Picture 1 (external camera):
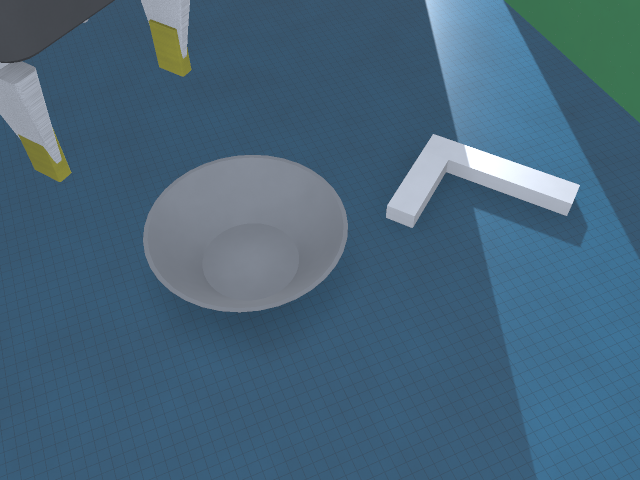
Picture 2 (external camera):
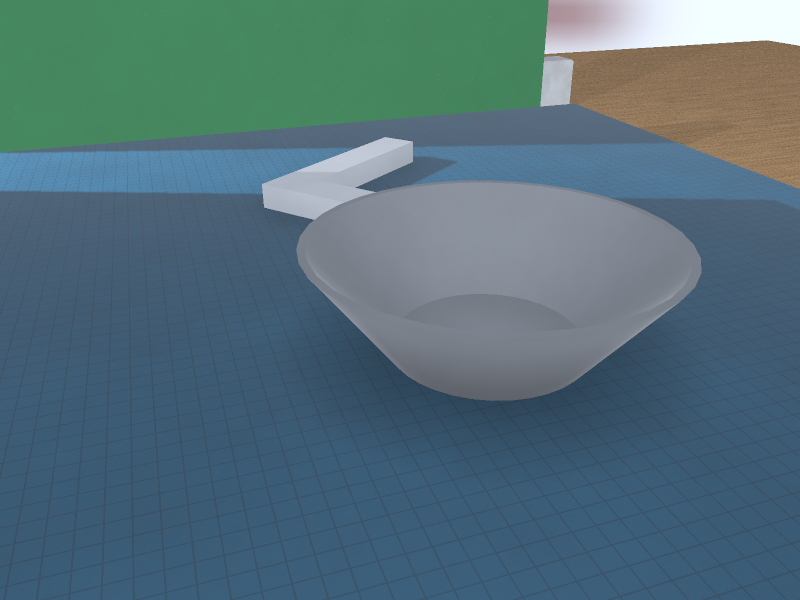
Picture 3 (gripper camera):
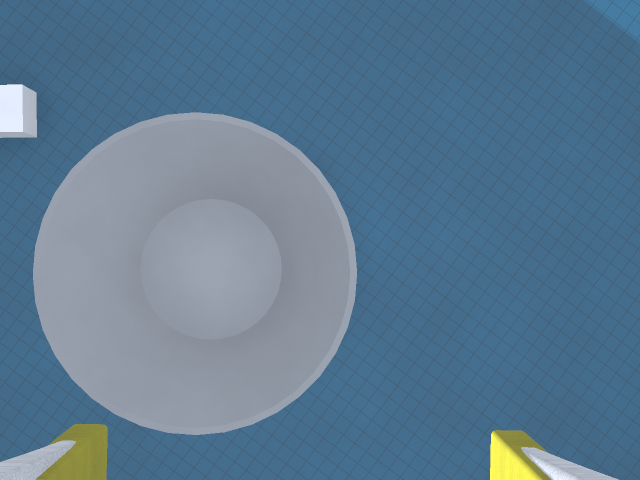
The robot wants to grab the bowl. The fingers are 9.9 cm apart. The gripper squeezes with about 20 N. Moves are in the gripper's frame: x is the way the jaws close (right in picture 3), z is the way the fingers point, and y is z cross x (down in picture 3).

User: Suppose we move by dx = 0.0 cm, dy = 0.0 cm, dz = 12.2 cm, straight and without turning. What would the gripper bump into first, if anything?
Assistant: Nothing

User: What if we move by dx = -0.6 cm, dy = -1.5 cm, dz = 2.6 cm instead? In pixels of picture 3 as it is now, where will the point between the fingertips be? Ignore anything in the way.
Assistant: (281, 383)

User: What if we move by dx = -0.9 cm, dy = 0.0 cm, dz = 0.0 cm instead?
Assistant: (264, 466)
